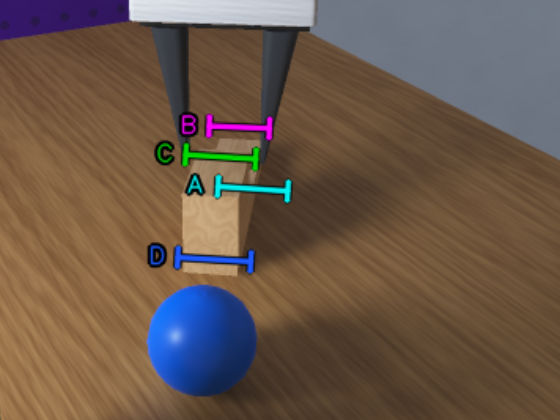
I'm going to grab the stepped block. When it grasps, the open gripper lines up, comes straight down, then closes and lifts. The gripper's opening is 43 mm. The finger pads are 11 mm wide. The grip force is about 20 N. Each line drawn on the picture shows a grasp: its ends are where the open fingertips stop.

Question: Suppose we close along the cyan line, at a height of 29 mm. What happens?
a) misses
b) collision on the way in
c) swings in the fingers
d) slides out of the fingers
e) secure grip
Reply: b
